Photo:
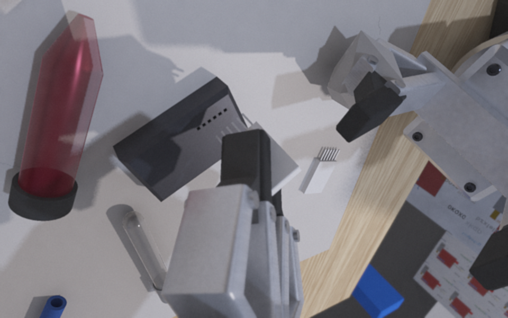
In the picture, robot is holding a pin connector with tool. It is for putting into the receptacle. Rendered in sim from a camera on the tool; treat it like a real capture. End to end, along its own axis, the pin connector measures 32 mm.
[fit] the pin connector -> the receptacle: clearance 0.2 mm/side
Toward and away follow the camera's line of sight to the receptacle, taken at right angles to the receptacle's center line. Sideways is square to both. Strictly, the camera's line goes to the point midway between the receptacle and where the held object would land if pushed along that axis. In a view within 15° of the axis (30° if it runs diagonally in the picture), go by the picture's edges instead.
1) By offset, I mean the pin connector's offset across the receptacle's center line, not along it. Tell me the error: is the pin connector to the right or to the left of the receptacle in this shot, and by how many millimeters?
To the right, 3.3 millimeters

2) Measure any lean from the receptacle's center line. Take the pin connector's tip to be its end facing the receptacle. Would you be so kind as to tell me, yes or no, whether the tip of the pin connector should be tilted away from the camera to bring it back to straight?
Yes

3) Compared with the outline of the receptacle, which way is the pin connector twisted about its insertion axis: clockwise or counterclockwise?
It's twisted counterclockwise.

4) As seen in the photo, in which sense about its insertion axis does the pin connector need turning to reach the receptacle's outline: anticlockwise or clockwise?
clockwise

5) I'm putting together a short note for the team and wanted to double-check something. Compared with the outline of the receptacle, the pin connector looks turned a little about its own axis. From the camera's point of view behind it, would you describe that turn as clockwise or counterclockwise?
Counterclockwise
